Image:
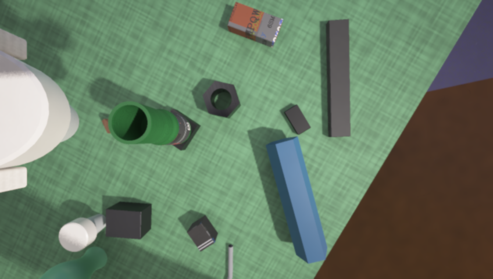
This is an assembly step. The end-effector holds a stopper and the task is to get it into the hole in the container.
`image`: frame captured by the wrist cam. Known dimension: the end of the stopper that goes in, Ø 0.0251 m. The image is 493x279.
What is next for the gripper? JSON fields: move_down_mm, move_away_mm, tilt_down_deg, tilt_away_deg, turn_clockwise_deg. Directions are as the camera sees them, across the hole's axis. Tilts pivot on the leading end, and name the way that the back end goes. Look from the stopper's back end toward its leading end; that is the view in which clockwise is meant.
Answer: {"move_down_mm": -4.2, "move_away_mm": -3.2, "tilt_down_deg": 3, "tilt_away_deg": 21, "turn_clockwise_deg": 0}
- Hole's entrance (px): [129, 122]
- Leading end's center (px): [49, 120]
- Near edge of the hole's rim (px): [147, 124]
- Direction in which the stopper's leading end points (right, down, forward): [-0.37, 0.01, 0.93]
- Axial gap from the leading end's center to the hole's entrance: 47.4 mm
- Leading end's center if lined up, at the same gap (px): [57, 112]
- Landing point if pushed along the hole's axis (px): [124, 128]
